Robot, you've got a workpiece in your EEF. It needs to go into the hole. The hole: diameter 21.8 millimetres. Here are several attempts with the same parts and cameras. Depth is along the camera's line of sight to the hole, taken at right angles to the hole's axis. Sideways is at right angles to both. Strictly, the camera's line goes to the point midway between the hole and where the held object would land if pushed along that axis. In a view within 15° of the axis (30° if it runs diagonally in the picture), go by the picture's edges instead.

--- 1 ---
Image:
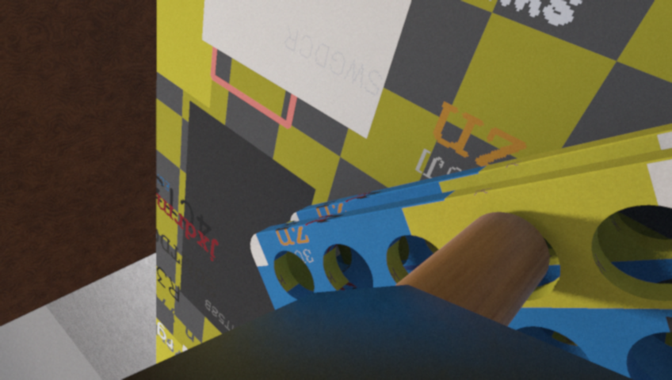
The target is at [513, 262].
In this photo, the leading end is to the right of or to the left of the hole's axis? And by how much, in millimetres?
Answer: 3.1 mm left
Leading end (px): [505, 250]
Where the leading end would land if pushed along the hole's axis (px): [509, 245]

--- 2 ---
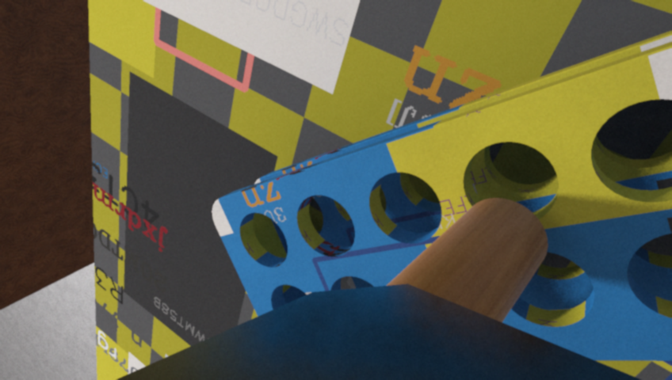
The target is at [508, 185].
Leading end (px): [503, 236]
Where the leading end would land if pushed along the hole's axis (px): [506, 228]

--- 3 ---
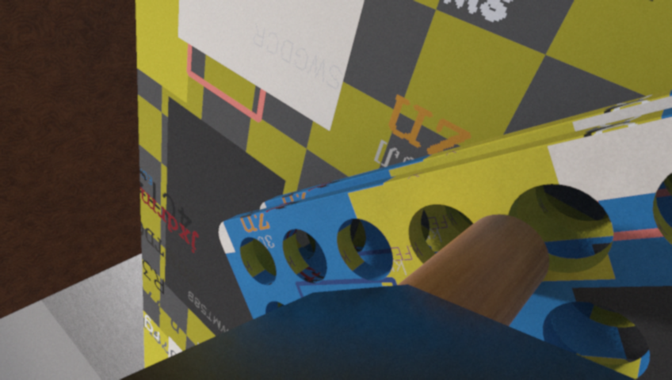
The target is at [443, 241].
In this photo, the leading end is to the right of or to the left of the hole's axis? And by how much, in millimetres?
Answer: 13.1 mm right
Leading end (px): [505, 253]
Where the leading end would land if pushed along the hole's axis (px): [506, 252]

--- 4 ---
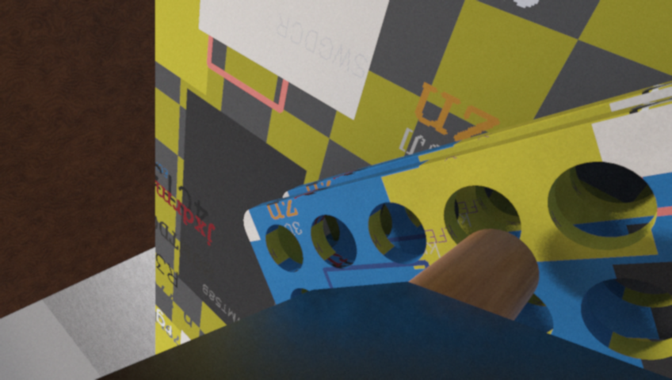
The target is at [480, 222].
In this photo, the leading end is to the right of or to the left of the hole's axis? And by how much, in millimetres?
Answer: 10.4 mm right
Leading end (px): [496, 267]
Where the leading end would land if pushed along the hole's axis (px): [509, 250]
